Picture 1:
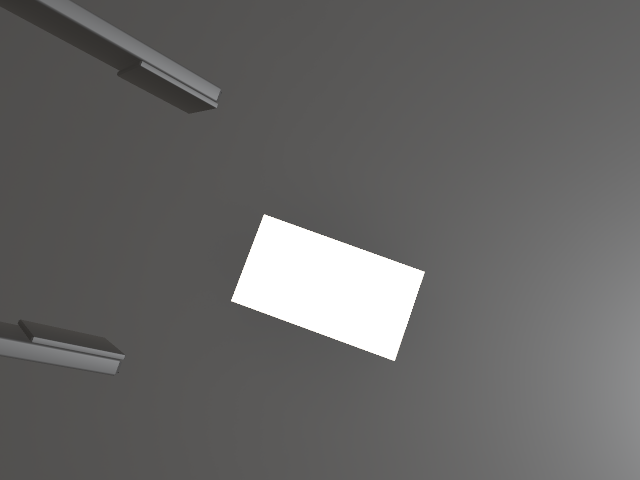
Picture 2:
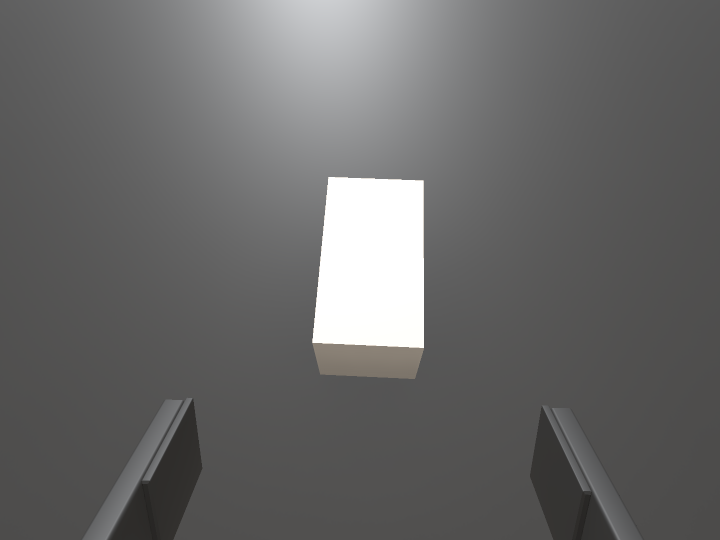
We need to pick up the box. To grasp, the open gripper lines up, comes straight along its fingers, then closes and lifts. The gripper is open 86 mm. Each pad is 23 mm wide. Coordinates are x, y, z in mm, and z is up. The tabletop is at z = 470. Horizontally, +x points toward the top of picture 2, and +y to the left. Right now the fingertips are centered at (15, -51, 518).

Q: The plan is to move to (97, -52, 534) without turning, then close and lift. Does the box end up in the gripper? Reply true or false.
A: false

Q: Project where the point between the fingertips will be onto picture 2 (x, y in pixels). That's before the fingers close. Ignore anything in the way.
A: (366, 145)
